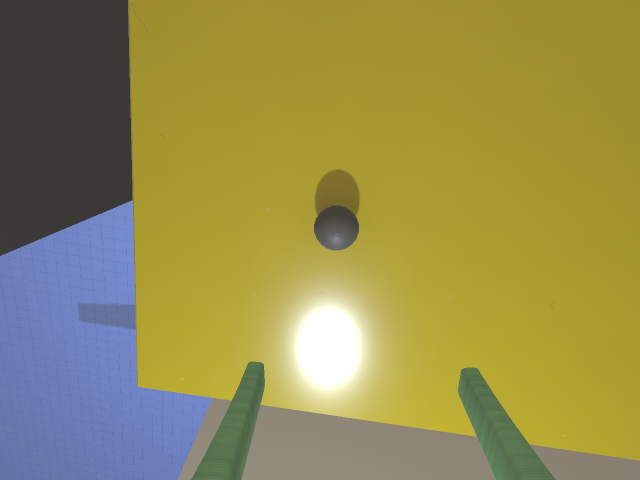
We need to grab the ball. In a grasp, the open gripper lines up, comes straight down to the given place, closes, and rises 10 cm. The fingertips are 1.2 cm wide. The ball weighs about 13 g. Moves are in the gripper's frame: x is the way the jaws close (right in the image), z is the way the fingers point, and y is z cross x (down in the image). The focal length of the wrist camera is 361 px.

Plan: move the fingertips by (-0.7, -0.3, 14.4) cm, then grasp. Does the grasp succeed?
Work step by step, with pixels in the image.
Open fingertips: (292, 232) and (383, 234)
Their height above the table: 3.9 cm
Way in: clear.
Between the pads: nothing. They close 0.4 cm short of it.
Answer: No

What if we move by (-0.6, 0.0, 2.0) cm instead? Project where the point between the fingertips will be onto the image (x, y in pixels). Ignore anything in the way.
(341, 341)

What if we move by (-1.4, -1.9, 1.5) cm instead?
(320, 303)

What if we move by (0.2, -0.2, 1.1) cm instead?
(364, 352)
